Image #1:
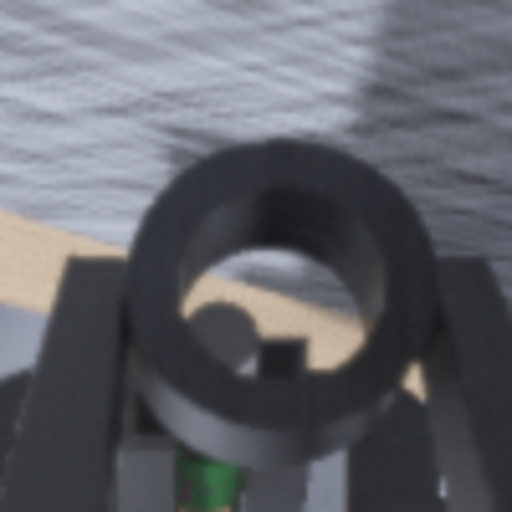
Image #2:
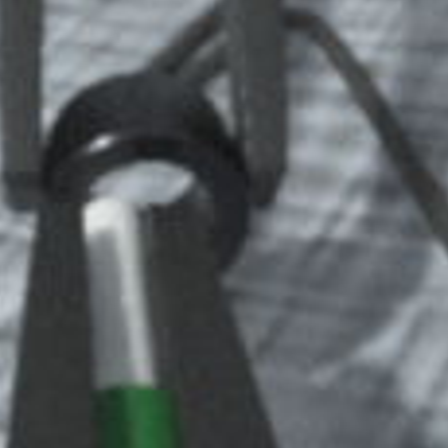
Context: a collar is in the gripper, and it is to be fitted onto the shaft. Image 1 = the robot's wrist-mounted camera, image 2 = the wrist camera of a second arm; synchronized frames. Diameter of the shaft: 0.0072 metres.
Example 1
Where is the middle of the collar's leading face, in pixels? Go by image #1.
[270, 335]
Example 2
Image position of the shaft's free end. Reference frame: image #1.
[220, 336]
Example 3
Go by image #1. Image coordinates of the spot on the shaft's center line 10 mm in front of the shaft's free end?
[223, 312]
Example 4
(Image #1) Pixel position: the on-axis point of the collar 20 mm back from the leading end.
[281, 283]
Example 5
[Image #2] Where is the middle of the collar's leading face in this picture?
[147, 223]
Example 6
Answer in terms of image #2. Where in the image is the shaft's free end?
[110, 223]
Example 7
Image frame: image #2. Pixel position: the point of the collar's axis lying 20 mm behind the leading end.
[137, 156]
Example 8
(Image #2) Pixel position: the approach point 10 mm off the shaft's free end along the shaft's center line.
[107, 188]
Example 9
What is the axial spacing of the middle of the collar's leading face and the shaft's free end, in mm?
0 mm
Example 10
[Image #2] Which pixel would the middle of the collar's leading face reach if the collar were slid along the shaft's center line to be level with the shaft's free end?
[147, 223]
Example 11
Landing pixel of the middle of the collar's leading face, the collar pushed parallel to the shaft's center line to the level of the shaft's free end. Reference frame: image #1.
[270, 335]
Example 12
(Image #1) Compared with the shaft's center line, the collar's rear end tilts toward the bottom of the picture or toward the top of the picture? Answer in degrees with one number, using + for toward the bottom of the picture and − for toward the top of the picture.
0
